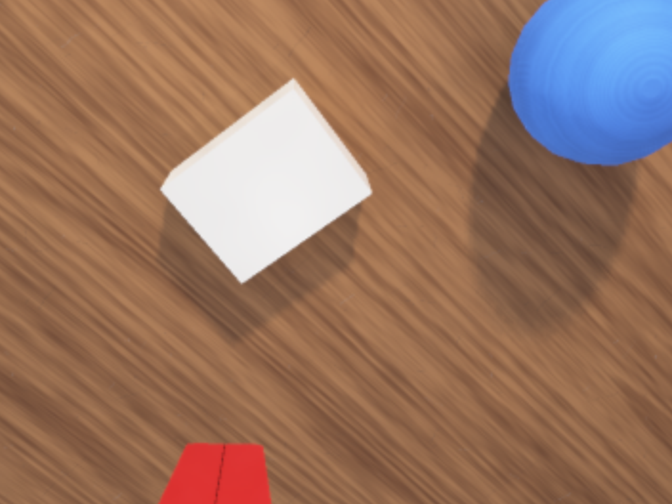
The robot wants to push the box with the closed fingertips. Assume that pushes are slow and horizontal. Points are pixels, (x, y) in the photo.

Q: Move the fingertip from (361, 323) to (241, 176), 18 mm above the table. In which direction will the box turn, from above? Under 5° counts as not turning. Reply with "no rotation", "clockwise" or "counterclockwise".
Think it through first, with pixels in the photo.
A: In the photo, it goes mostly up.
The center of mass is at (267, 181).
The push's line passes left of the center of mass.
Pushing up, left of the center of mass, turns it clockwise.
Answer: clockwise
